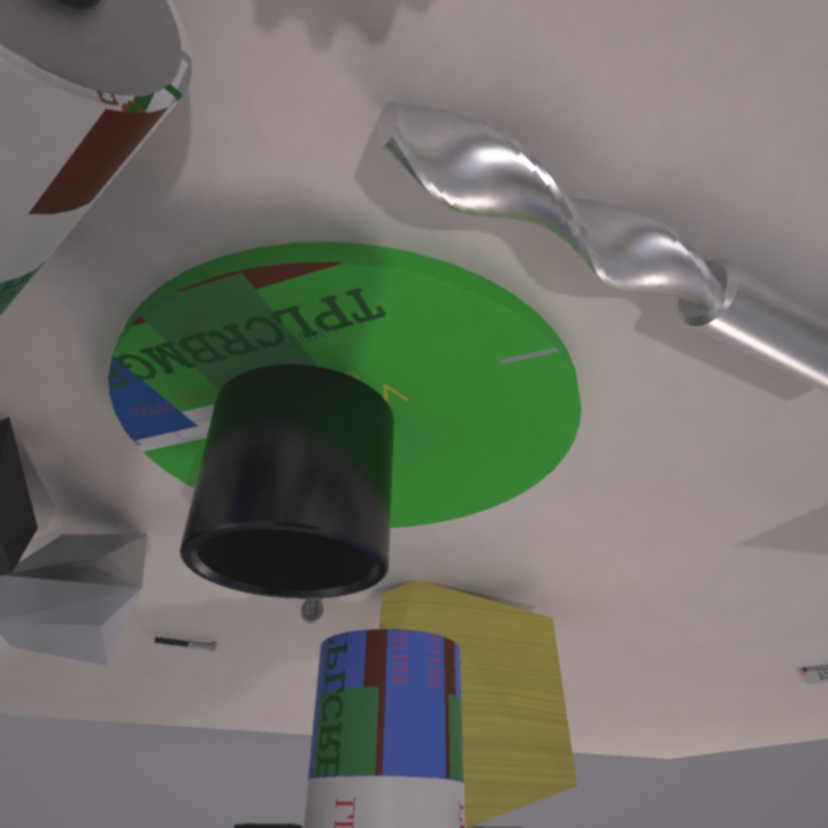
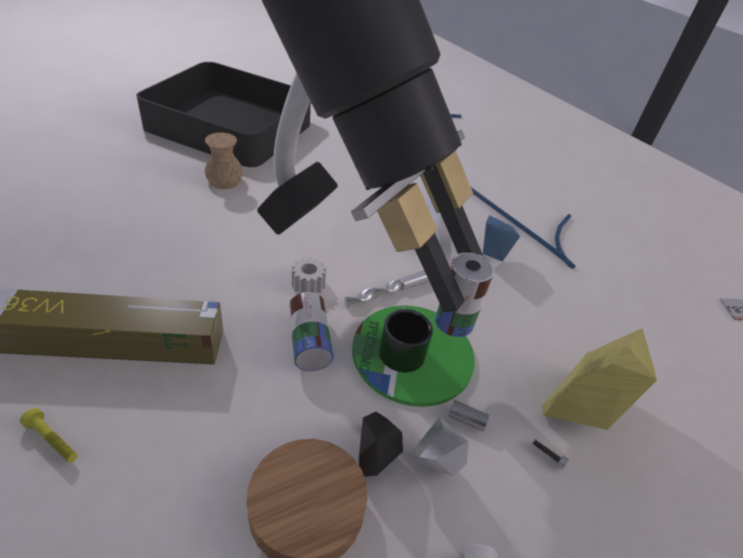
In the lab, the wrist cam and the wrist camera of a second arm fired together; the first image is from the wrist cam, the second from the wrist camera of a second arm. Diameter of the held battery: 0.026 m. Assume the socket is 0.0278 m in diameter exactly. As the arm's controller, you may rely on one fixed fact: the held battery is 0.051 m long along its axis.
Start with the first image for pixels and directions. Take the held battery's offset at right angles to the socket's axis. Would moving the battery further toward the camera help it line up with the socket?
Yes

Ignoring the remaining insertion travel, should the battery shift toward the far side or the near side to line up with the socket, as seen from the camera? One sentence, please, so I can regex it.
It should shift toward the near side.

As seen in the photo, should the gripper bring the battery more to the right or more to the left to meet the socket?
It should bring it more to the left.
